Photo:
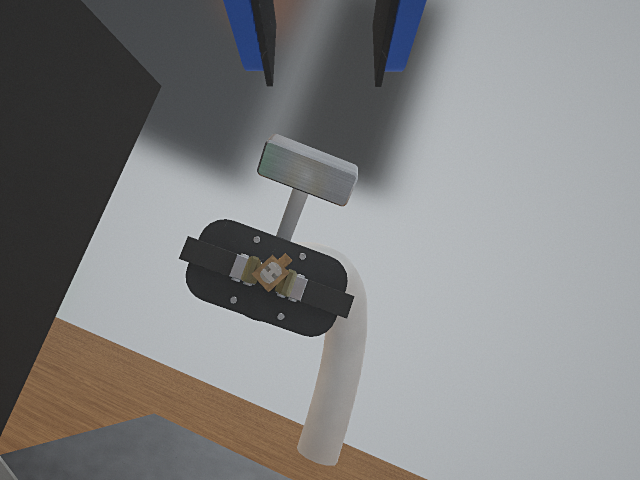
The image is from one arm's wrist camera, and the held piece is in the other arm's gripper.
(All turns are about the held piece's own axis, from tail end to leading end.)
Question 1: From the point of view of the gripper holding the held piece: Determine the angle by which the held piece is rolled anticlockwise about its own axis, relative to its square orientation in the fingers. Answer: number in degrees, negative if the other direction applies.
+27

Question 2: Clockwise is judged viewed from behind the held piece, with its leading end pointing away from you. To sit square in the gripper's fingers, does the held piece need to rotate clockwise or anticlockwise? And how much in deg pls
Clockwise, 27 degrees

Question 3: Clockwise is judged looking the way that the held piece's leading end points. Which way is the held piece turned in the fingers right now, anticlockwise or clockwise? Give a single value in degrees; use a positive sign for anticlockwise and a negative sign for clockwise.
+27

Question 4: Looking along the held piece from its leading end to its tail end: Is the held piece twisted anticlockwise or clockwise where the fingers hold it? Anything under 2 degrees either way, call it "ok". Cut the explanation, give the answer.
Clockwise
